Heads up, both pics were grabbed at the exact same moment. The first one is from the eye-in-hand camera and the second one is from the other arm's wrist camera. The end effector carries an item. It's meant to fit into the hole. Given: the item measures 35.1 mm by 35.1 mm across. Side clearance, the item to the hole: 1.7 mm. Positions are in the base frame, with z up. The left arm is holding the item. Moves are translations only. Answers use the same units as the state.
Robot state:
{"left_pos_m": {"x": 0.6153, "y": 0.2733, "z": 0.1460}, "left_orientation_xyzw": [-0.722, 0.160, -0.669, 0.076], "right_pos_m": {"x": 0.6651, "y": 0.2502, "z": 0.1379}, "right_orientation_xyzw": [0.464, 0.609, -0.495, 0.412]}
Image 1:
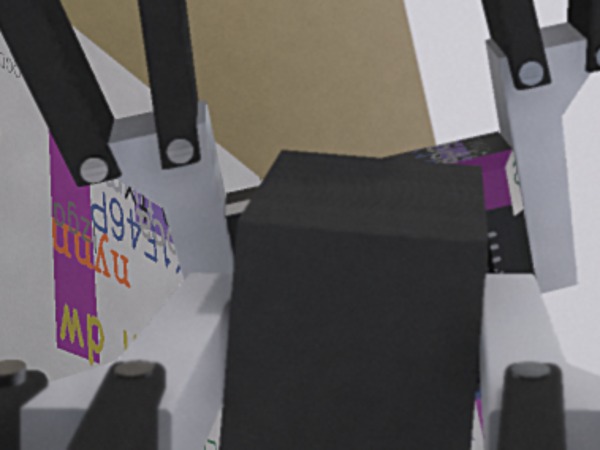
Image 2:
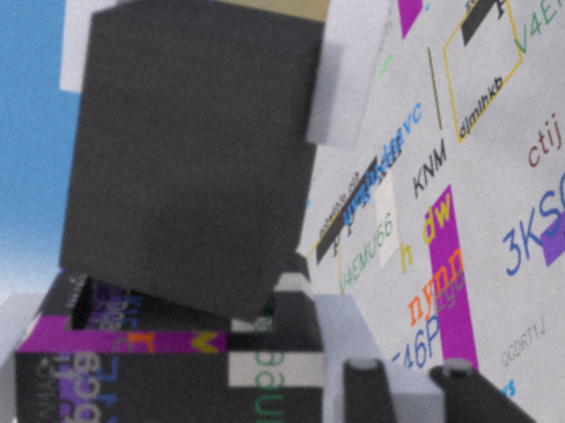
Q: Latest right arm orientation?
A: [0.464, 0.609, -0.495, 0.412]
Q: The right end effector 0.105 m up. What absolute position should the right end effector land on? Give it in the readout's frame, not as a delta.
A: {"x": 0.6651, "y": 0.2502, "z": 0.2429}
